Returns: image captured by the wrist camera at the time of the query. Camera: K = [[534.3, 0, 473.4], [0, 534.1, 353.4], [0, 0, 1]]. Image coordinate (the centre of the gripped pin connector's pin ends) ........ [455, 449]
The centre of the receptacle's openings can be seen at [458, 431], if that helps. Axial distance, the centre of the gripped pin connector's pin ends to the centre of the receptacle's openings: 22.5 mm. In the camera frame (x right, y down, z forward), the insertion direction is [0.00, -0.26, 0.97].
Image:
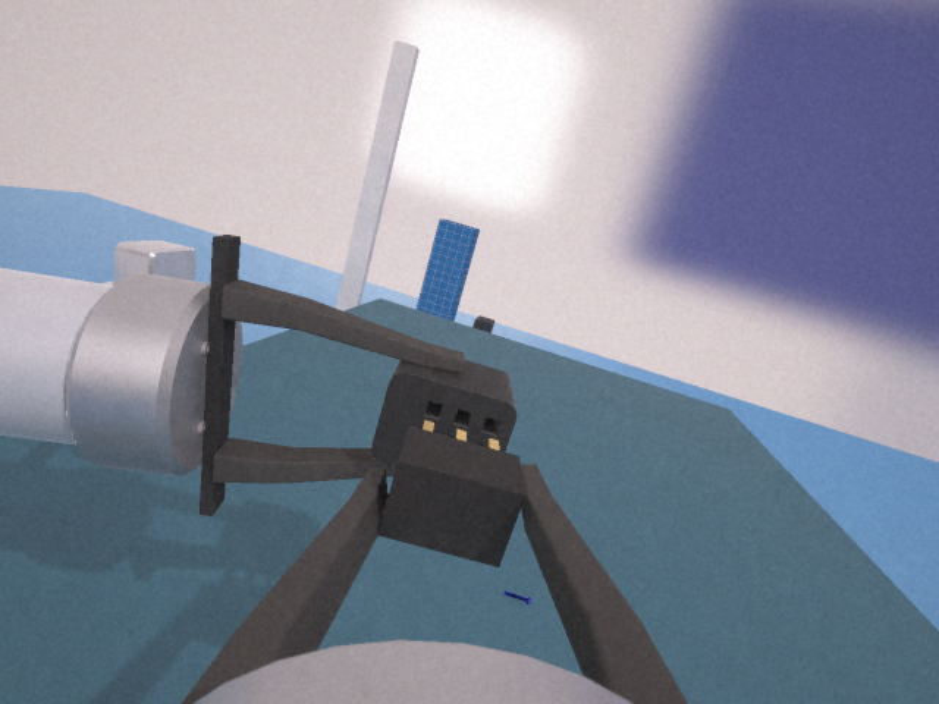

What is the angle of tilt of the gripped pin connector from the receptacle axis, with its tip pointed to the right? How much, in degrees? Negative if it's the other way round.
0

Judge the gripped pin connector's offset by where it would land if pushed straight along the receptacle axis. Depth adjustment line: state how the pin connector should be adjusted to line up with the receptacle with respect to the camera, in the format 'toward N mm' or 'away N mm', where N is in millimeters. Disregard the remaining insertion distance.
away 2.7 mm

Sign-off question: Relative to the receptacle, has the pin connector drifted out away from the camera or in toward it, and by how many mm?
In toward the camera, 2.7 mm

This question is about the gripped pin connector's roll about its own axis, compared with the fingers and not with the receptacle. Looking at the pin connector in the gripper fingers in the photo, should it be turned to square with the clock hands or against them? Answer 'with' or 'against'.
against

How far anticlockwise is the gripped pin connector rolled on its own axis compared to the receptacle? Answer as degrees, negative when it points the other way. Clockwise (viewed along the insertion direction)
0
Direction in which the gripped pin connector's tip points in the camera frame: [0.00, -0.26, 0.97]
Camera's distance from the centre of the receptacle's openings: 21.8 cm
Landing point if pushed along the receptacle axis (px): [457, 425]
